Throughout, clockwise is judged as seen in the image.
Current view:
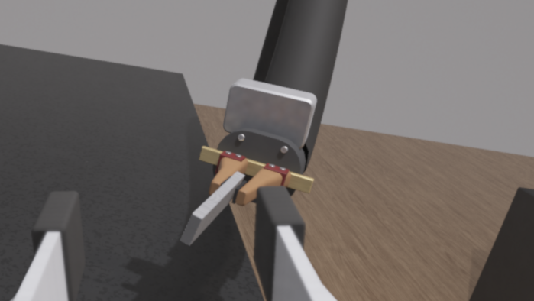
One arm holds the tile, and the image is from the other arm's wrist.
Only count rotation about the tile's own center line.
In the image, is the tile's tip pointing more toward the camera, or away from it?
toward
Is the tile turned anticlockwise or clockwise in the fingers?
clockwise
